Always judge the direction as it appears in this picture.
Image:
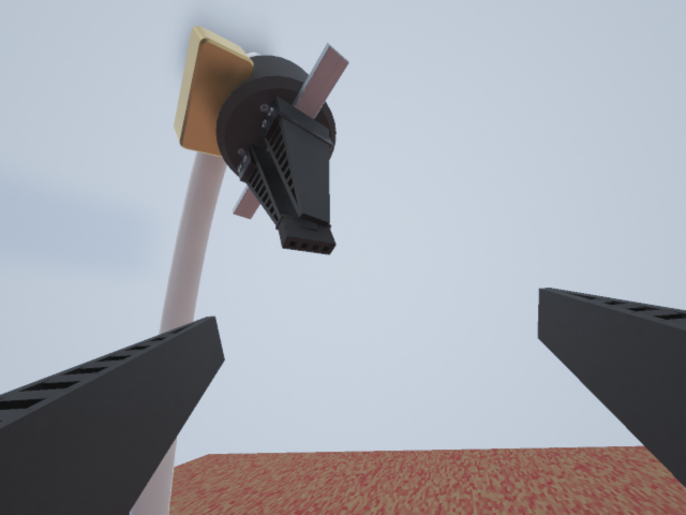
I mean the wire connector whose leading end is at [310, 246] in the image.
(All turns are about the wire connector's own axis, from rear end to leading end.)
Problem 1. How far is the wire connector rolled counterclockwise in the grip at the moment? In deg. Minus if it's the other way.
+10
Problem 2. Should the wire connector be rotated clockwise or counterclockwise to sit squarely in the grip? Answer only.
Clockwise
